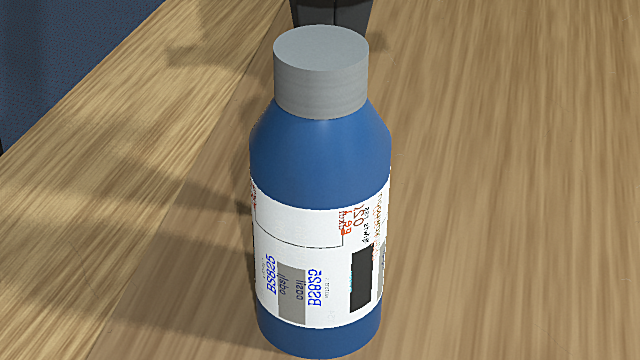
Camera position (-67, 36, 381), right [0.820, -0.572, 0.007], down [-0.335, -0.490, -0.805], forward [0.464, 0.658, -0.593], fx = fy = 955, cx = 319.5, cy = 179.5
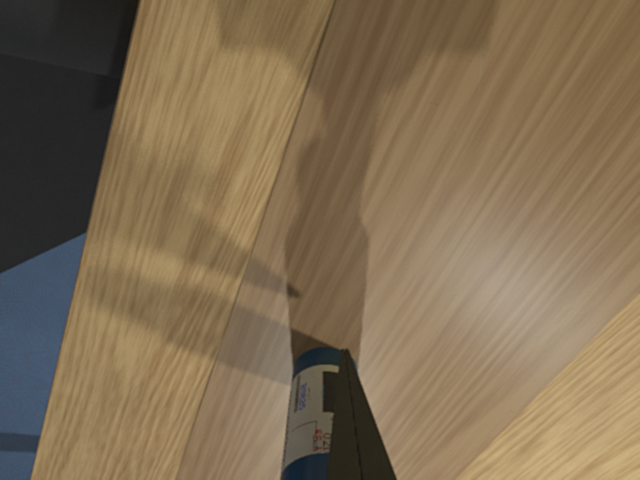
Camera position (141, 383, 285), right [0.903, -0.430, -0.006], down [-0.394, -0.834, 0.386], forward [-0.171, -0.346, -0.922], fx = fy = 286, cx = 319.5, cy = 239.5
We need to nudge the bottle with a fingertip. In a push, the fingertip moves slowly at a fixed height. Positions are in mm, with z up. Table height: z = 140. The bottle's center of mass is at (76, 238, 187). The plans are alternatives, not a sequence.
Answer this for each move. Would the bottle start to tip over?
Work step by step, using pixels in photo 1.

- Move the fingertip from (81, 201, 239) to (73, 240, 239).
Center of mass: (319, 210)
Path: (412, 123) to (310, 71)
The push is 99 mm up, and the edge of the base is 22 mm past the center of mass.
Tipping takes table friction over about 0.2, and most tables have more.
Answer: Yes

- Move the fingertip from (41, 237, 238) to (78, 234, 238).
Center of mass: (319, 210)
Path: (222, 111) to (335, 77)
The push is 98 mm up, and the edge of the base is 22 mm past the center of mass.
Tipping takes table friction over about 0.2, and most tables have more.
Answer: Yes
